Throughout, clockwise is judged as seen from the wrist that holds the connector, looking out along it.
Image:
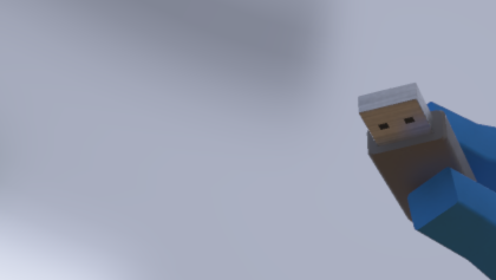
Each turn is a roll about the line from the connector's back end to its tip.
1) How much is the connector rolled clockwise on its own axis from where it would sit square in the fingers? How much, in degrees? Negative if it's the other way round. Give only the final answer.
-7

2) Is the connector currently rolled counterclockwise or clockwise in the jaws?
Counterclockwise
